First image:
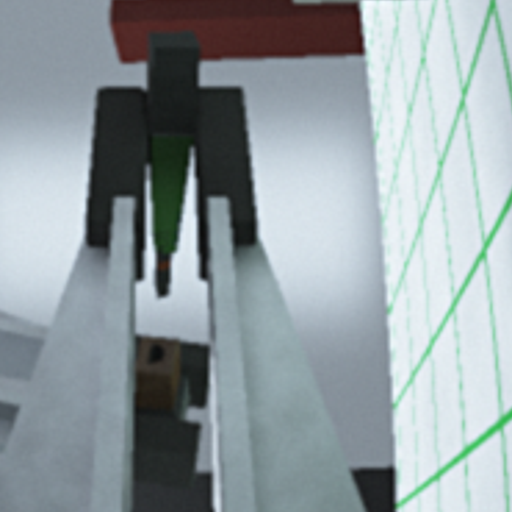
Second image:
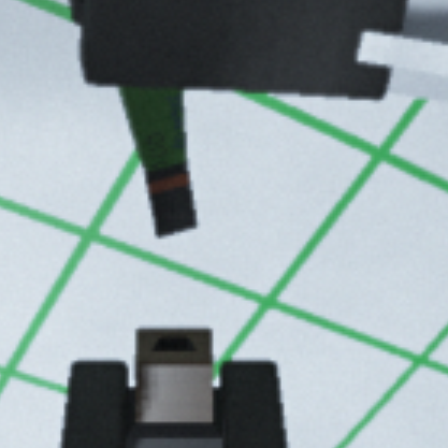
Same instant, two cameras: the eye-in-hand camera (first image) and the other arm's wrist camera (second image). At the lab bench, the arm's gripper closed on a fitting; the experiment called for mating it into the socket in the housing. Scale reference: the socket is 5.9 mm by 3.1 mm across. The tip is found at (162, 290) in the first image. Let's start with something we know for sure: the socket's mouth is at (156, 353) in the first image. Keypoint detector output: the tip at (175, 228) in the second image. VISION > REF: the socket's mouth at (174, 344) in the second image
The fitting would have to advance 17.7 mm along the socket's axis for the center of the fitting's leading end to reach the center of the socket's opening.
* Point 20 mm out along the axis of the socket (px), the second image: (174, 220)
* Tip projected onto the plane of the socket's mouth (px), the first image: (164, 355)
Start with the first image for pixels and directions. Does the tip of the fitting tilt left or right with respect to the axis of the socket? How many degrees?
4 deg left
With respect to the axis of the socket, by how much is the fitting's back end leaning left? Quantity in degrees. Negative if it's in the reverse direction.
-4
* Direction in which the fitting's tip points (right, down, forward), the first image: [-0.04, 0.94, 0.33]
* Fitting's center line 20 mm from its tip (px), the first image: (166, 197)
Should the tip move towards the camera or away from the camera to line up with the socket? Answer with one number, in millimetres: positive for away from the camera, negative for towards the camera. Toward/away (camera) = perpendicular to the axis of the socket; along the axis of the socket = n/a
0.5
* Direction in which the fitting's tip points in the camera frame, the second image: [0.15, 0.79, 0.59]
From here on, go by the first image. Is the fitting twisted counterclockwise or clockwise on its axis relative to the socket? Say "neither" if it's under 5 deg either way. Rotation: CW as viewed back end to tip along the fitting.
Counterclockwise
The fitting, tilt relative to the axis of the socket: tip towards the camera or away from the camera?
Towards
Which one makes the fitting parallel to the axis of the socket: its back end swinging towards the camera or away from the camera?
Towards
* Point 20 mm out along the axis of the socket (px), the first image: (153, 280)
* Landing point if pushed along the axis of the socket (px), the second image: (175, 336)
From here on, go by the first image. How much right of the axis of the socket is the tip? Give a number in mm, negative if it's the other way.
1.6
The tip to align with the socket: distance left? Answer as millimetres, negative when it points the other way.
1.6
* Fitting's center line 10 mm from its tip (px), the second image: (162, 159)
